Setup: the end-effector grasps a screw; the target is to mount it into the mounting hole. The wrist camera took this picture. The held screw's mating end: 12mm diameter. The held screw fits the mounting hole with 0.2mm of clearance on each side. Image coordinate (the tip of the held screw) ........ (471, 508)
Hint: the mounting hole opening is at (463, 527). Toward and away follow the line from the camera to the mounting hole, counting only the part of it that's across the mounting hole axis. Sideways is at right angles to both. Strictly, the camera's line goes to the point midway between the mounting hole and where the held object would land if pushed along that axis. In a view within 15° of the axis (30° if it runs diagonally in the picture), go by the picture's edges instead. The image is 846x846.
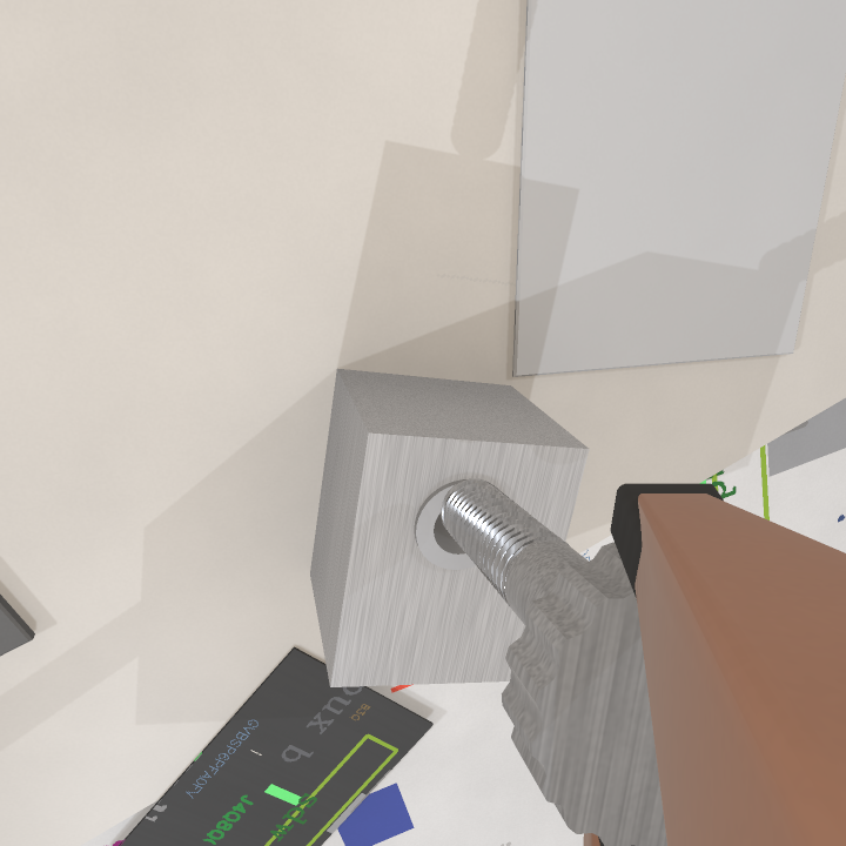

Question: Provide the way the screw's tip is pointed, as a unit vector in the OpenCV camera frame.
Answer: [-0.23, -0.18, 0.96]
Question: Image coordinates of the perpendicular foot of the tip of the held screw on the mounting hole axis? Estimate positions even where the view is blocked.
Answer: (478, 551)
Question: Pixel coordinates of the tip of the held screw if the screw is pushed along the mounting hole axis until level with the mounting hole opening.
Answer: (456, 486)
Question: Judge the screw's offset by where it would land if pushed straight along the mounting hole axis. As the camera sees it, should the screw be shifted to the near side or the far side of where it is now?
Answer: the far side
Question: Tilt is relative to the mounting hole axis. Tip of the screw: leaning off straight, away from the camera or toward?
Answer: Away
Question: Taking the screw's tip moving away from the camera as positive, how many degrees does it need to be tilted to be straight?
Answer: -9°
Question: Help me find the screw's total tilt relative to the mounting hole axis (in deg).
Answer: 10 deg
